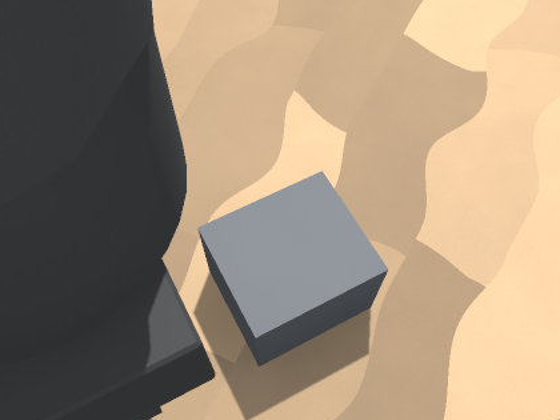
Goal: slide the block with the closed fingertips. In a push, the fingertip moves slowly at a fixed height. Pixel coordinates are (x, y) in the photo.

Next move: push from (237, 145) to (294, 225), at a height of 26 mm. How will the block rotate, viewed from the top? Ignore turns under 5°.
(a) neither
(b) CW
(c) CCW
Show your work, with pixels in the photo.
In the photo, it goes mostly down.
The center of mass is at (290, 270). Projected to the push's height, it's at (290, 261).
The push's line passes right of the center of mass.
Pushing down, right of the center of mass, turns it clockwise.
Answer: b
